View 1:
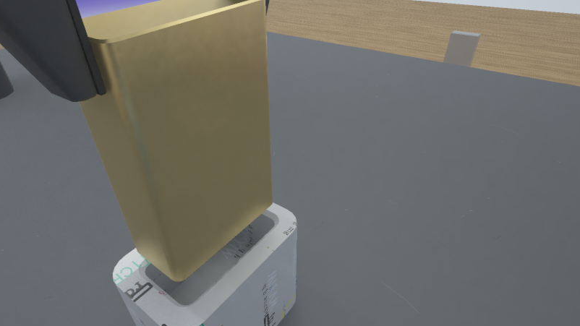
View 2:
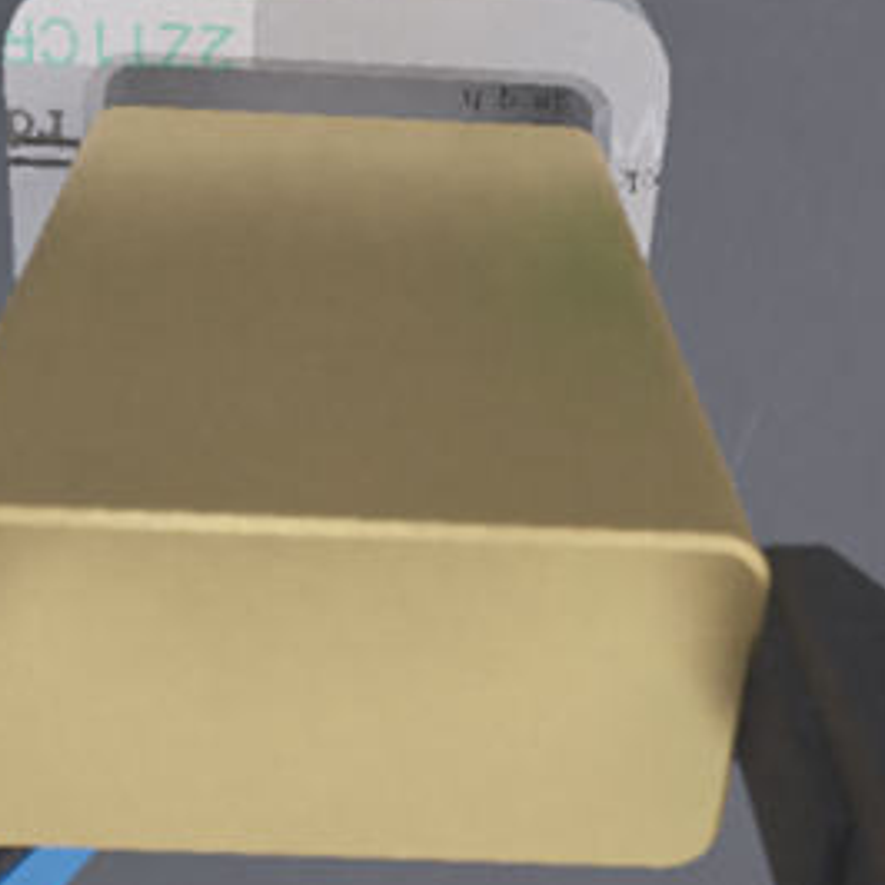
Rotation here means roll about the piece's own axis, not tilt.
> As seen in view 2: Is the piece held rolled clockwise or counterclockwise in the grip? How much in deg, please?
Clockwise, 3.1°
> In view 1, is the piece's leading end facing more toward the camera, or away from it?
Away
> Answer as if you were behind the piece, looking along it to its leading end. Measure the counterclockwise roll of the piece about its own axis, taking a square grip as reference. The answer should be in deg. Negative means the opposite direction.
-3.1
